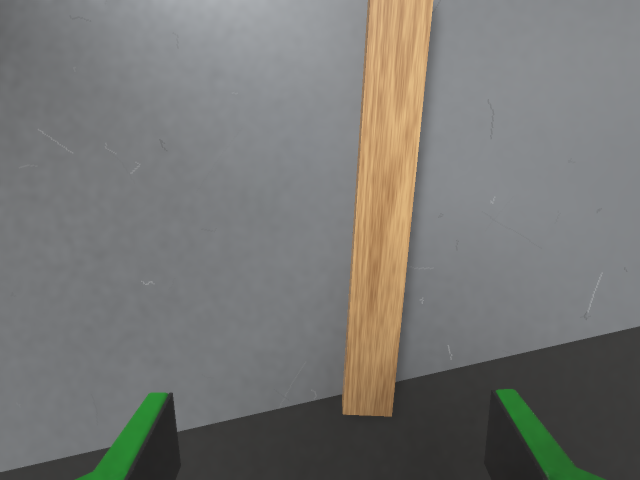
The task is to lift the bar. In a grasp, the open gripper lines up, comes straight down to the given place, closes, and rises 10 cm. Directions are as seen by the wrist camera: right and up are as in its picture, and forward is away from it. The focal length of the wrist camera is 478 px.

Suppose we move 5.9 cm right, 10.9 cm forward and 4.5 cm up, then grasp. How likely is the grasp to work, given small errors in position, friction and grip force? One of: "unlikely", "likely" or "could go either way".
unlikely

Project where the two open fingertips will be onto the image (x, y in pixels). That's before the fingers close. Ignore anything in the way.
[369, 244] and [531, 242]
